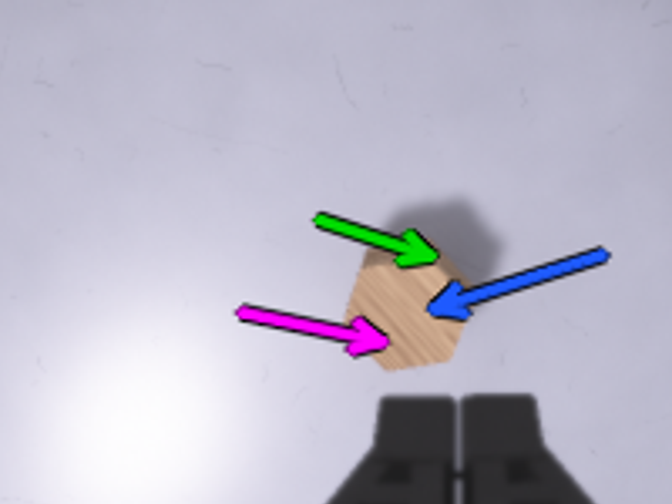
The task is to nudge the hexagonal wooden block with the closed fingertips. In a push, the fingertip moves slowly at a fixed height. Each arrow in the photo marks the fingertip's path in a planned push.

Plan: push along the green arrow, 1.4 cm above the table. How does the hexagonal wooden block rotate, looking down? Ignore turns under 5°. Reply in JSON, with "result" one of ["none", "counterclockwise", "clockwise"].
{"result": "clockwise"}
